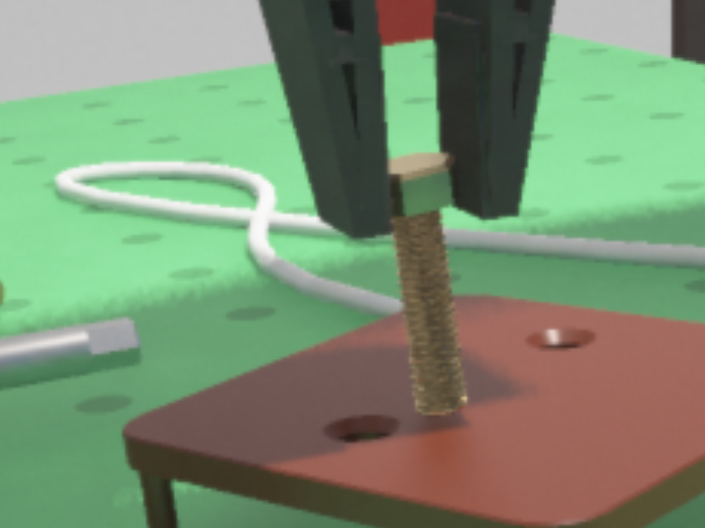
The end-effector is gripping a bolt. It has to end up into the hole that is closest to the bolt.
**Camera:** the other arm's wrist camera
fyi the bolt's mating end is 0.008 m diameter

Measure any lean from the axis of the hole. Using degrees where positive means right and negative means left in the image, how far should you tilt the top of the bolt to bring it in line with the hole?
4°

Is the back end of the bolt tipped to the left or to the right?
left

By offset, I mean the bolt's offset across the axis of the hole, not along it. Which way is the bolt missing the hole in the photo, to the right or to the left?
It's missing it to the right.

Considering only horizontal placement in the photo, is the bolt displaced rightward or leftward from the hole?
It's displaced rightward.

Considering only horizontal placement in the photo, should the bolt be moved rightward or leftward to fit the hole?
It should be moved leftward.
